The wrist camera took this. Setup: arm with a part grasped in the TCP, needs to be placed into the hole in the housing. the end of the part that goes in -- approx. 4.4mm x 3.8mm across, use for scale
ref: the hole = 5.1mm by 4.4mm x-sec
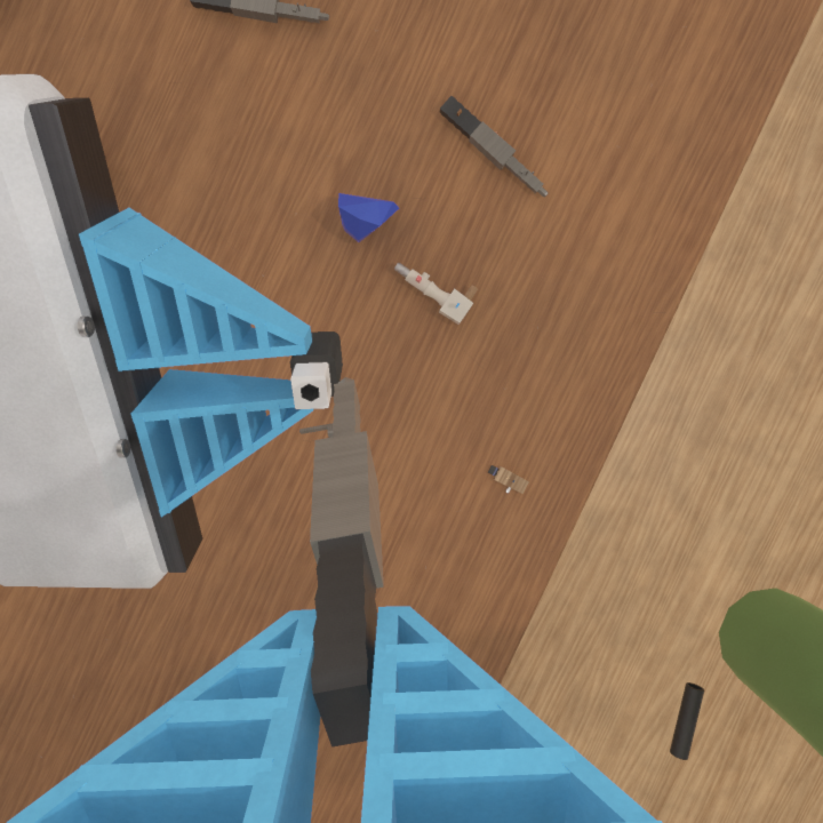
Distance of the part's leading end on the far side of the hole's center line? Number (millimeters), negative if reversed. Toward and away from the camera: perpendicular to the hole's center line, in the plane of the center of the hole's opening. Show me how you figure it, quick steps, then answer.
Leading end at [347, 383], hole at [310, 392]
Gap along the axis ≈ 2.4 mm
Pushed straight in, it lands at [347, 378]
Its miss has a component of 21.9 px towards the camera
Scale that way ≈ 3.69 px/mm
Offset = 21.9 / 3.69 = 5.9 mm
Final answer: -5.9
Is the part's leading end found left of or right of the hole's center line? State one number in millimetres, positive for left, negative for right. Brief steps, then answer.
Leading end at [347, 383], hole at [310, 392]
Gap along the axis ≈ 2.4 mm
Pushed straight in, it lands at [347, 378]
Its miss has a component of 34.0 px right
Scale that way ≈ 4.24 px/mm
Offset = 34.0 / 4.24 = 8.0 mm
Final answer: -8.0
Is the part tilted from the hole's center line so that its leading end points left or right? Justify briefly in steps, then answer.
Leading end at [347, 383]
50 mm back along its center line: [347, 521]
If it were straight, that would be at [324, 521]
The difference has a component of 22.5 px right
At about 6.0 px/mm, that's 22.5 / 6.0 = 3.8 mm
Its tail end leans asin(3.8 / 50) = 4° that way, so its leading end points left
Final answer: Left
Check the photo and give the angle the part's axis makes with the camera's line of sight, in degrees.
28°
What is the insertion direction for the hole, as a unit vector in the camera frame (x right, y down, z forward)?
[-0.02, -0.49, 0.87]
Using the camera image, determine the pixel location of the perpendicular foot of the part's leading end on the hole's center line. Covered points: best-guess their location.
[308, 397]
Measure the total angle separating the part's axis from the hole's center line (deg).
4°
